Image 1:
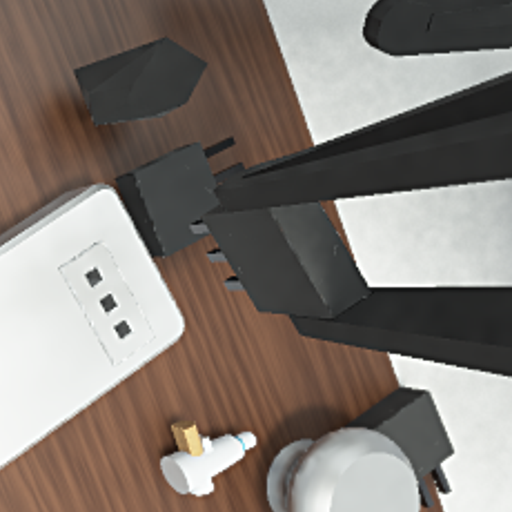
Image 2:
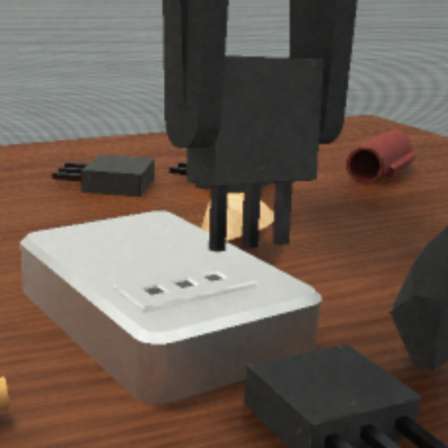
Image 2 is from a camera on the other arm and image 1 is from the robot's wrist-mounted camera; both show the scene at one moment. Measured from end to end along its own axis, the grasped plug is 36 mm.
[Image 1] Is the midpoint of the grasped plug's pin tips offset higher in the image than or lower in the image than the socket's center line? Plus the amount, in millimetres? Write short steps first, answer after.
Tip at [212, 255], socket at [109, 303]
Gap along the axis ≈ 15.7 mm
Pushed straight in, it lands at [169, 257]
Its miss has a component of 46.1 px up in the image
Scale that way ≈ 3.84 px/mm
Offset = 46.1 / 3.84 = 12.0 mm
=> higher, 12.0 mm
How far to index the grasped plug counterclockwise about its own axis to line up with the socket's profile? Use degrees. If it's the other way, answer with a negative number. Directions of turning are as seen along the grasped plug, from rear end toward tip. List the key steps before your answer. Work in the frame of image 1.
Across its tip, its midline runs from [193, 222] to [232, 287]
Matched to the socket, that would run from [193, 222] to [231, 287]
So it's rolled about 1° counterclockwise
=> -1
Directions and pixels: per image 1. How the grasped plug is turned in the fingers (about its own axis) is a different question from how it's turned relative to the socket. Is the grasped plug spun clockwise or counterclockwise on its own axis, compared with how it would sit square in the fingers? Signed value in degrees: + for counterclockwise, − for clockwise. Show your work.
Across its tip, its midline runs from [193, 222] to [232, 287]
Square in the fingers, that would run from [193, 222] to [232, 287]
So it's rolled about 0°
=> 0
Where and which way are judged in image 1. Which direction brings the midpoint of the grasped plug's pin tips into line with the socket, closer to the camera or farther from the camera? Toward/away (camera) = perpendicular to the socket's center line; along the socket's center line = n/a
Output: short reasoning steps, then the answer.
Image 1: tip at [212, 255], socket at [109, 303]
Image 2: tip at [249, 247], socket at [184, 282]
Let g be the gap along the axis, d the offset away from image 1's camera, and s the offset downward in image 1
s ≈ -12.0 mm
In image 1 it looks 22.6 mm out along the axis: 0.54 g + 0.84 d + 0.05 s = 22.6
In image 2 it looks 7.6 mm out along the axis: 0.92 g - 0.4 d - 0.01 s = 7.6
Solving: g = 15.7 mm, d = 17.5 mm
=> closer
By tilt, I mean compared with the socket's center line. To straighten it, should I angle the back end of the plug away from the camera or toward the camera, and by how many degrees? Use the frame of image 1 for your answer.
Away from the camera, 10 degrees
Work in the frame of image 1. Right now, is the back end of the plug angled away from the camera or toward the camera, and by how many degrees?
Toward the camera, 10 degrees
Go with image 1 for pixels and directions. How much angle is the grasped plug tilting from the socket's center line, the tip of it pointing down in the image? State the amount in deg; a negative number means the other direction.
0
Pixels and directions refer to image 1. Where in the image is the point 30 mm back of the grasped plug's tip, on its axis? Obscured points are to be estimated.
[297, 250]
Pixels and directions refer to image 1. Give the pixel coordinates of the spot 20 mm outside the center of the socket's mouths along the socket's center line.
[159, 306]
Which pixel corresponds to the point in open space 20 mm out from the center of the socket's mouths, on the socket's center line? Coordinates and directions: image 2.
[188, 198]
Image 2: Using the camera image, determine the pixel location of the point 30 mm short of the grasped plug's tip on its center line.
[256, 93]
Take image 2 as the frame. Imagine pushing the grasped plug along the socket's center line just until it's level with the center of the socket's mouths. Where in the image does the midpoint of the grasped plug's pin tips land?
[244, 317]
